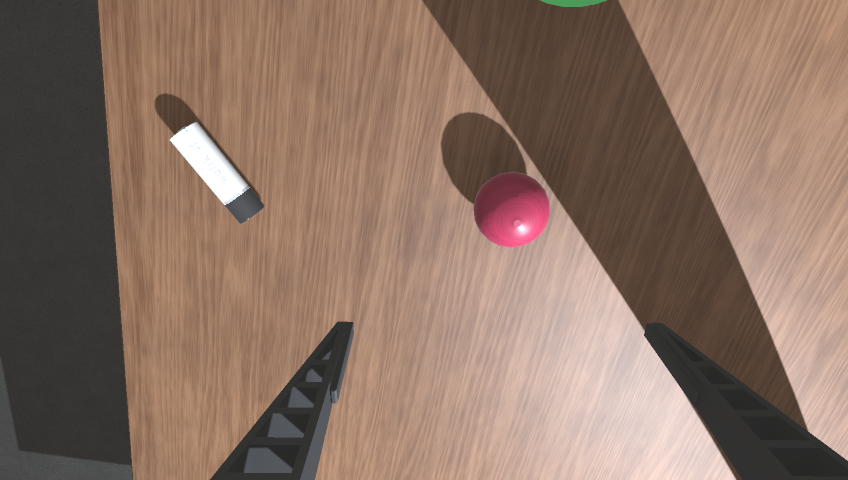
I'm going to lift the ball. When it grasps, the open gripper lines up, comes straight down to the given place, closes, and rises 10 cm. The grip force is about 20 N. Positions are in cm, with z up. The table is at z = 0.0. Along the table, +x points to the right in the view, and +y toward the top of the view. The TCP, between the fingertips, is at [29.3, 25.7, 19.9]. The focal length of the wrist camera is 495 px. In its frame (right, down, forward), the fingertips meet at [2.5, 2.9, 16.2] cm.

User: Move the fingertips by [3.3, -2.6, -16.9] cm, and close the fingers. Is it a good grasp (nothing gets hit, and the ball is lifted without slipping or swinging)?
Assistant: Yes.

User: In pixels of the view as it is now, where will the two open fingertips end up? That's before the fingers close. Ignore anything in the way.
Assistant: [440, 217] and [584, 218]

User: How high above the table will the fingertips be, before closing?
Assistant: 3.0 cm
